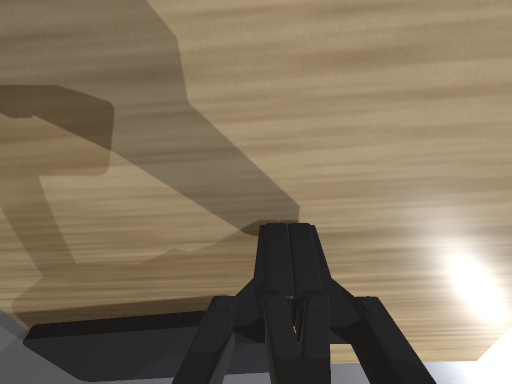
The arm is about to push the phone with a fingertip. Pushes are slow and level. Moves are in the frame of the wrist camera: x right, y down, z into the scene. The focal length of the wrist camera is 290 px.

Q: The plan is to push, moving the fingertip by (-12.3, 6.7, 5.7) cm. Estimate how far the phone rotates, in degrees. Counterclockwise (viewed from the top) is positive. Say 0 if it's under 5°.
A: 12

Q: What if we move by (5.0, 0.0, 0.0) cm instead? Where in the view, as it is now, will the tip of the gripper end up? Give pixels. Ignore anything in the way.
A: (409, 238)

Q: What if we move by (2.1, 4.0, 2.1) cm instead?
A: (326, 315)
